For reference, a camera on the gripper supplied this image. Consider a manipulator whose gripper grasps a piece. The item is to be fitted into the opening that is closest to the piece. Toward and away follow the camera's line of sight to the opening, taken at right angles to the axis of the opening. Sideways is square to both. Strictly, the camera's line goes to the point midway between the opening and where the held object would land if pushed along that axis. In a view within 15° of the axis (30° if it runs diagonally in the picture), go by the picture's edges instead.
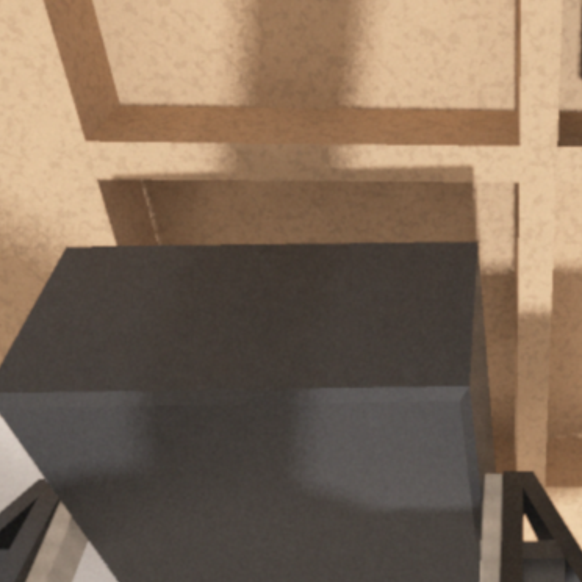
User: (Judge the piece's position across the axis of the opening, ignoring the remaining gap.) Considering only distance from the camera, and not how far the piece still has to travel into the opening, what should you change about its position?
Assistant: Move it farther from the camera

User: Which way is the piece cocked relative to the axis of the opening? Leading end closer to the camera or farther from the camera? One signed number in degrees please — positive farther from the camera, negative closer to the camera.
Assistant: -11

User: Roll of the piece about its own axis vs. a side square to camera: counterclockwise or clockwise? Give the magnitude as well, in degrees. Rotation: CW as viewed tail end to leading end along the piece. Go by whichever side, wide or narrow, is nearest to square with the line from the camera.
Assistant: 20 deg counterclockwise

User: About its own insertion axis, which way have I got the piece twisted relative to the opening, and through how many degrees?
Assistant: Counterclockwise, through 2 degrees.

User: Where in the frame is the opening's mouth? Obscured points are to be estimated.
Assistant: [336, 355]

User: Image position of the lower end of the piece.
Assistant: [315, 381]

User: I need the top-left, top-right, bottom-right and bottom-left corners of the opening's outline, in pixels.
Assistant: [96, 179], [519, 182], [516, 488], [190, 493]

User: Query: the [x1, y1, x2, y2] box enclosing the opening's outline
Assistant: [96, 179, 519, 493]

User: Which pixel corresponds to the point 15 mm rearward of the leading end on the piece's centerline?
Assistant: [295, 476]

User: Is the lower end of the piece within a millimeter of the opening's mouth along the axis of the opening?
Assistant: No

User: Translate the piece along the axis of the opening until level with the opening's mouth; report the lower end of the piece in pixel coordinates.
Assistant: [331, 321]
